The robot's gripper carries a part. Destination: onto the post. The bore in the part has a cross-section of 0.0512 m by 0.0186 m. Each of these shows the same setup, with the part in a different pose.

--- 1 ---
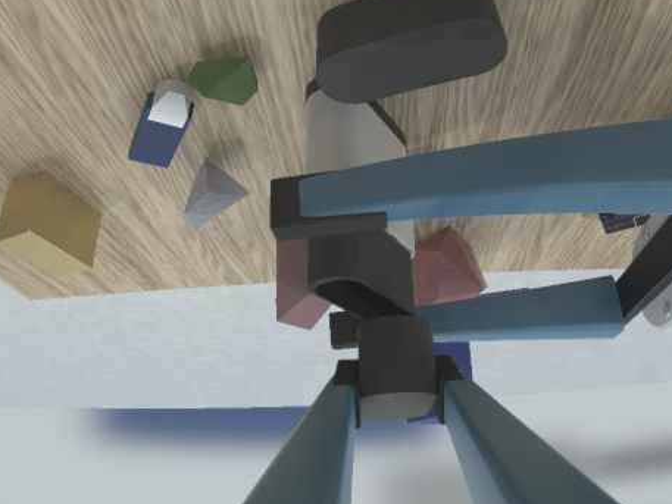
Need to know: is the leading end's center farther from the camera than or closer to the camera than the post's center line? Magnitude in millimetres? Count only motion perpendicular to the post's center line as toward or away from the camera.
Farther, 14.9 mm
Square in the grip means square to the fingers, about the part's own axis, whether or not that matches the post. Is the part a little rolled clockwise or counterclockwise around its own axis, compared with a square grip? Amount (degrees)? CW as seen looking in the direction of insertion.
0°
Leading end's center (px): (393,341)
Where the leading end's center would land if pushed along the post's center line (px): (392,318)

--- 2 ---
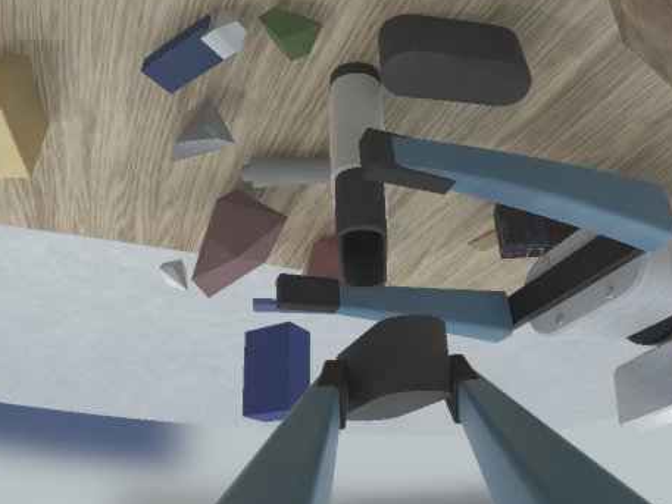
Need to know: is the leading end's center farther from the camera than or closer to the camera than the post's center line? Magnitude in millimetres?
Farther, 0.5 mm
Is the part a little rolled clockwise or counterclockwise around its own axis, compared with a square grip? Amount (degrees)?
Clockwise, 23°
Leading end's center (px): (386,342)
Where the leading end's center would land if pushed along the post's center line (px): (382,261)

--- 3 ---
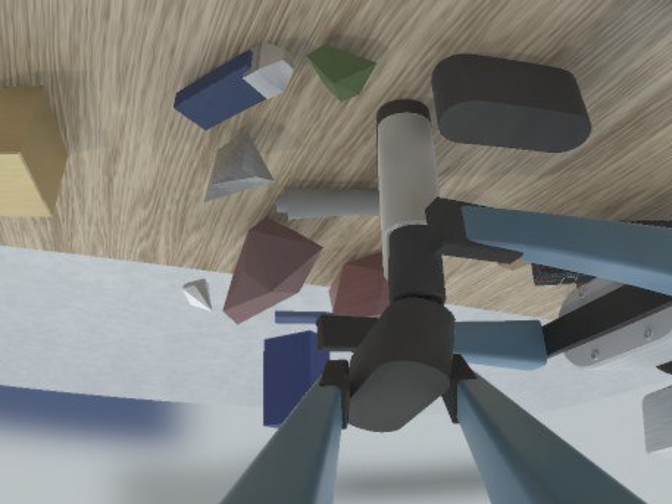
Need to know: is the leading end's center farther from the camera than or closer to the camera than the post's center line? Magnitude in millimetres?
Closer, 1.0 mm
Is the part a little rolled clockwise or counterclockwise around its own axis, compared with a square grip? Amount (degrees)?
Clockwise, 22°
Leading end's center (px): (399,343)
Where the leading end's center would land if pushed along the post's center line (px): (397,317)

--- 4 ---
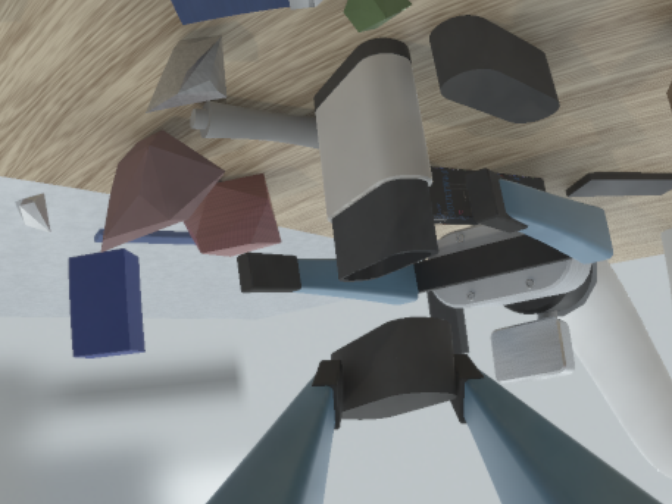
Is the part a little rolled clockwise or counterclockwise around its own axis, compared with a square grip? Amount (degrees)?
Clockwise, 30°
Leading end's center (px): (386,342)
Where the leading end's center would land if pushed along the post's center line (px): (376,267)

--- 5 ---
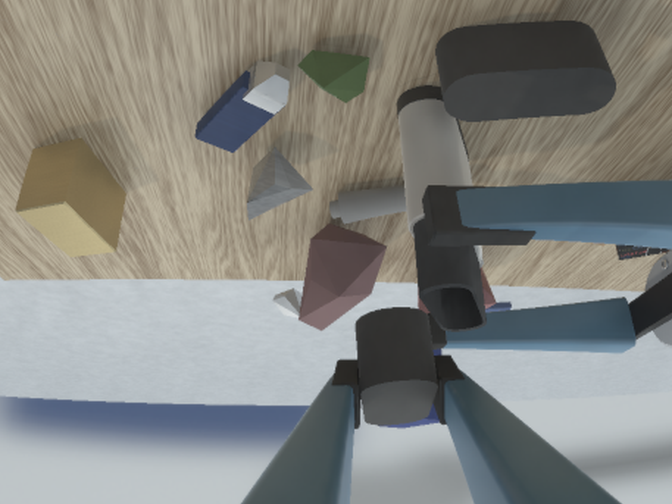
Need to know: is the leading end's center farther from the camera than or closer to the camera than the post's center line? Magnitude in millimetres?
Farther, 4.7 mm
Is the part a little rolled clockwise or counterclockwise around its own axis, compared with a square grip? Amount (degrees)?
0°
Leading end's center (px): (391,342)
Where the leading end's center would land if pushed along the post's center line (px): (390,320)

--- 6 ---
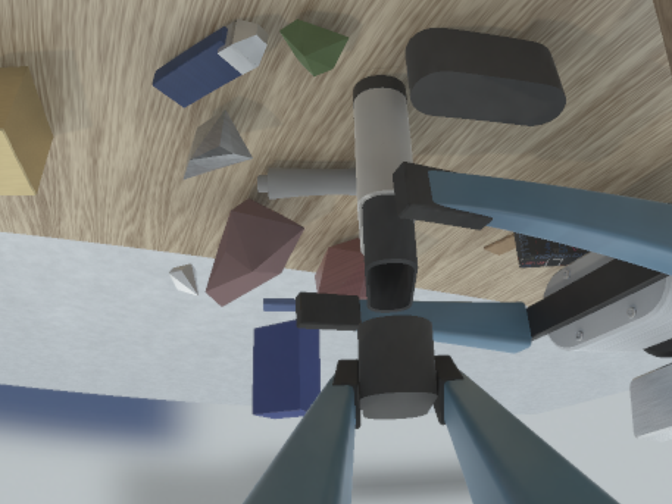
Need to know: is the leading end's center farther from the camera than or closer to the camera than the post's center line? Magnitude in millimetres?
0.0 mm
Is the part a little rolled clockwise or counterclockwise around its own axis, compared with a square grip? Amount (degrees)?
0°
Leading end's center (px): (393,341)
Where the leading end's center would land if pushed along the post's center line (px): (390,289)

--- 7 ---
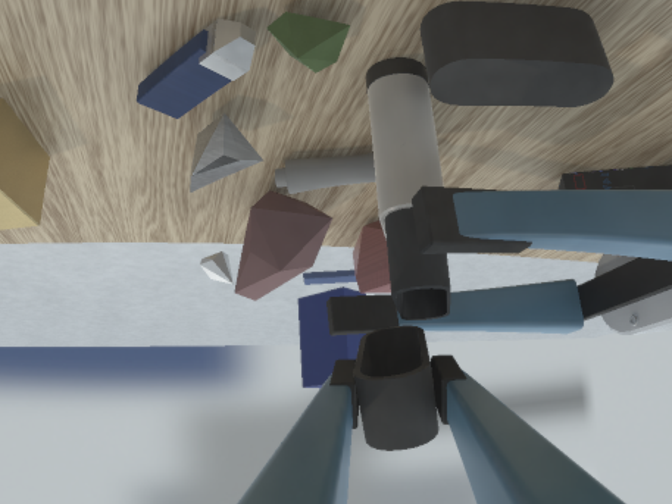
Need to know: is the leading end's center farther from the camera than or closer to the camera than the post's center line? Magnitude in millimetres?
Farther, 6.8 mm
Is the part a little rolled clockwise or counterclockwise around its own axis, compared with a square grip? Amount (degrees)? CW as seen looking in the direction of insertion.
Counterclockwise, 3°
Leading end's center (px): (391,348)
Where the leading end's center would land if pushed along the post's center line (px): (388,313)
